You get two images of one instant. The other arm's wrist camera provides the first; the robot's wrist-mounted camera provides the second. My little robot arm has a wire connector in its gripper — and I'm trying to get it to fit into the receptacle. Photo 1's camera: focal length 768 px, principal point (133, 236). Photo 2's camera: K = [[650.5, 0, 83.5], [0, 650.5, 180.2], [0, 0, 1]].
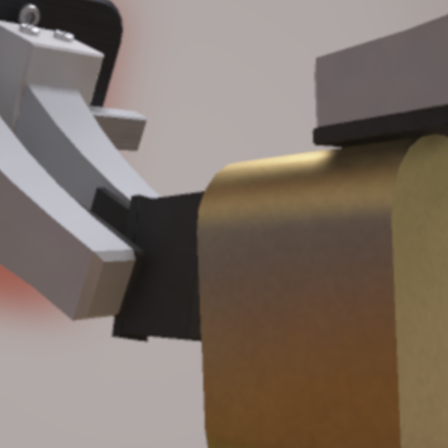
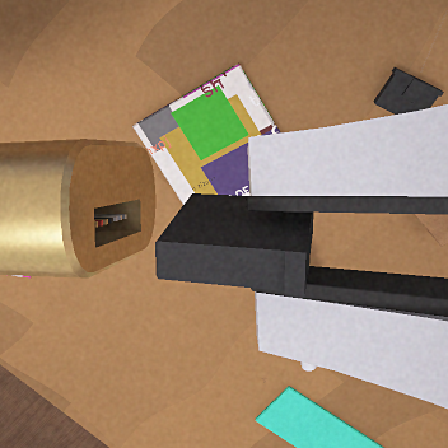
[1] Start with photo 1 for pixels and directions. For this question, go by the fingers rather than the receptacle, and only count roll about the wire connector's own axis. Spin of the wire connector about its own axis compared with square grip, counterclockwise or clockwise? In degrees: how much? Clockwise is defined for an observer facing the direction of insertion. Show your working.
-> Across its leading end, its midline runs from (200, 340) to (218, 194)
Square in the fingers, that would run from (212, 340) to (205, 192)
So it's rolled about 13° counterclockwise
Final answer: counterclockwise, 13°
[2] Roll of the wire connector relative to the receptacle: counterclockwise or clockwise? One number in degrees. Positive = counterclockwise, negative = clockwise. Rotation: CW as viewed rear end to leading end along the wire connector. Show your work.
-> Across its leading end, its midline runs from (200, 340) to (218, 194)
Matched to the receptacle, that would run from (212, 340) to (205, 192)
So it's rolled about 13° counterclockwise
Final answer: 13
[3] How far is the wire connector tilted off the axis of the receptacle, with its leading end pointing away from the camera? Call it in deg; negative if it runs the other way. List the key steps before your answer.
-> Leading end at (209, 266)
10 mm back along its center line: (160, 267)
If it were straight, that would be at (157, 266)
The difference has a component of 3.2 px away from the camera
At about 5.39 px/mm, that's 3.2 / 5.39 = 0.6 mm
Its rear end leans asin(0.6 / 10) = 3° that way, so its leading end points toward the camera
Final answer: -3
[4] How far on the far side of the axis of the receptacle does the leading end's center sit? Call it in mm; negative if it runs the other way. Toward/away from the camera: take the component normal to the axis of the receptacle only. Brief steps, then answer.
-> Photo 1: leading end at (209, 266), receptacle at (262, 317)
Photo 2: leading end at (174, 231), receptacle at (120, 221)
Let g be the gap along the axis, d the offset away from photo 1's camera, and s the offset downward in photo 1
s ≈ -6.1 mm
In photo 1 it looks 7.1 mm out along the axis: 0.76 g - 0.65 d - 0.03 s = 7.1
In photo 2 it looks 1.3 mm across the axis (down is positive): 0.98 d - 0.18 s = 1.3
Solving: g = 9.3 mm, d = 0.2 mm
Final answer: 0.2
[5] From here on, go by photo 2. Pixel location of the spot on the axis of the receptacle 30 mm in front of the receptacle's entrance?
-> (355, 222)
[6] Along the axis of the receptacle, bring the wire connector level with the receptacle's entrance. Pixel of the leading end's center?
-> (105, 231)
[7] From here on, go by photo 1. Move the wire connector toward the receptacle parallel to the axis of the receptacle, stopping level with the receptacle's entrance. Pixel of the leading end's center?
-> (265, 266)
